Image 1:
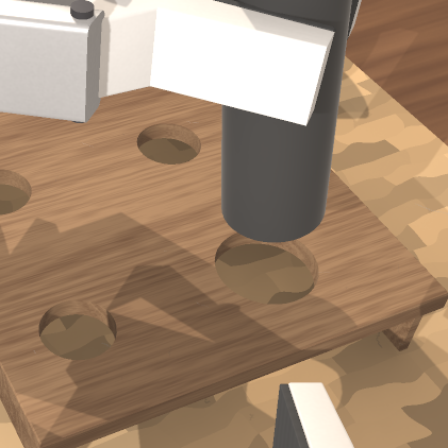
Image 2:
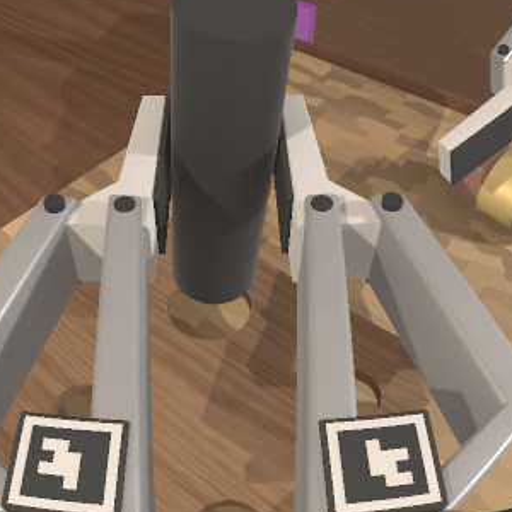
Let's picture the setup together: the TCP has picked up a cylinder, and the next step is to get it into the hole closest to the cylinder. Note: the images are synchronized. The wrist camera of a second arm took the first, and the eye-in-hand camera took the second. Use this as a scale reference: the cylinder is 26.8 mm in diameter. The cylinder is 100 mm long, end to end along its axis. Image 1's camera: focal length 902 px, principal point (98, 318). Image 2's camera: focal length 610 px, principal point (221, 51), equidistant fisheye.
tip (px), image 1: (272, 206)
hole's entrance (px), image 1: (266, 265)
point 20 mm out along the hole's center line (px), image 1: (280, 213)
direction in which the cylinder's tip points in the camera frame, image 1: [0.10, 0.64, 0.76]
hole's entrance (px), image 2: (209, 305)
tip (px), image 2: (213, 268)
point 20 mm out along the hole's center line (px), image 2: (208, 270)
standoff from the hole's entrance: 23.3 mm
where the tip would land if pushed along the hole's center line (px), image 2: (214, 310)
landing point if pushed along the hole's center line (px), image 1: (257, 267)
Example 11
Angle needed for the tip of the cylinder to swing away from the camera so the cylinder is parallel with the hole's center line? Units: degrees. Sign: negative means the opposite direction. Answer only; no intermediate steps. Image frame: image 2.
-7
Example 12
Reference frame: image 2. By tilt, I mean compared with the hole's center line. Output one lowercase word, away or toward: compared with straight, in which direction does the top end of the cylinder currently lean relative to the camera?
toward
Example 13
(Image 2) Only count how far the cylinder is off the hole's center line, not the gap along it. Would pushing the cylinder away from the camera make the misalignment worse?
No
